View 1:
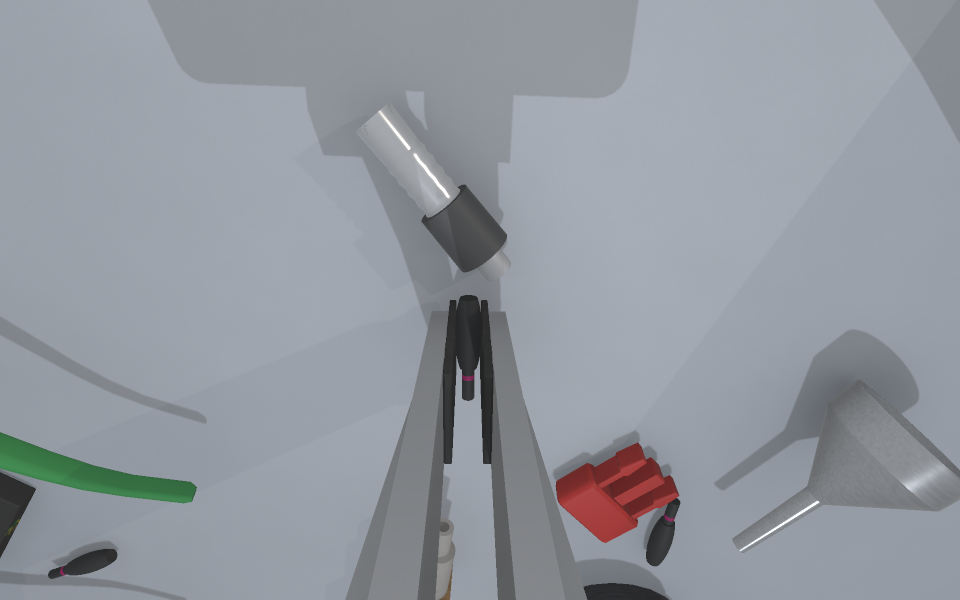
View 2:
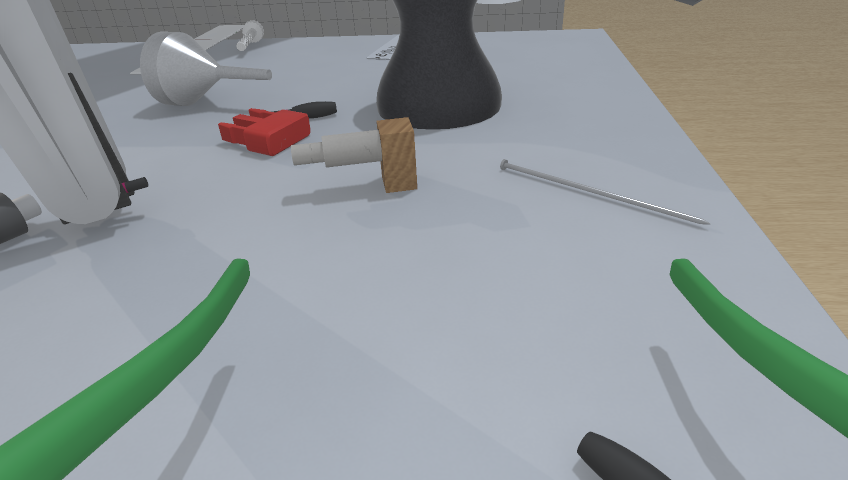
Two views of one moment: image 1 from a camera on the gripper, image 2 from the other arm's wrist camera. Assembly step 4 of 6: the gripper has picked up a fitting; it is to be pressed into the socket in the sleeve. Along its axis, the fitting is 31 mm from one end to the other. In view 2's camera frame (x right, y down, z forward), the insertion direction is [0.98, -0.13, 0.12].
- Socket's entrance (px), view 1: [443, 526]
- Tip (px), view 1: [468, 397]
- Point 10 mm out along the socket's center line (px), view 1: [447, 505]
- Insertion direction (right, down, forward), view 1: [-0.15, 0.87, 0.47]
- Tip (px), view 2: [146, 181]
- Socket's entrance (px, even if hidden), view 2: [292, 155]
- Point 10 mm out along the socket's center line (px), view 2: [263, 158]
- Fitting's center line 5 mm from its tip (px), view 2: [131, 186]
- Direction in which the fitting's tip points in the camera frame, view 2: [0.94, -0.31, 0.17]
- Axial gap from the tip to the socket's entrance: 50.6 mm
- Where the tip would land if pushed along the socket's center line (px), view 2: [294, 164]
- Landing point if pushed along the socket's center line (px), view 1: [445, 517]

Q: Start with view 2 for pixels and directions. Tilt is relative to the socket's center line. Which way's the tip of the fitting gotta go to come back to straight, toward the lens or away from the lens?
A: Toward

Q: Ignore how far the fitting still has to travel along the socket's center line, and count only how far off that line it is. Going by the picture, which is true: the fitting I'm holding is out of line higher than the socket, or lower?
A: lower

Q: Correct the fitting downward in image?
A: No

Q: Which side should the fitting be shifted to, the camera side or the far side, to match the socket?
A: The camera side, 1.9 mm.

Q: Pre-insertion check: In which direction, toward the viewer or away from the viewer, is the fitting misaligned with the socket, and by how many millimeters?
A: Away from the viewer, 1.9 mm
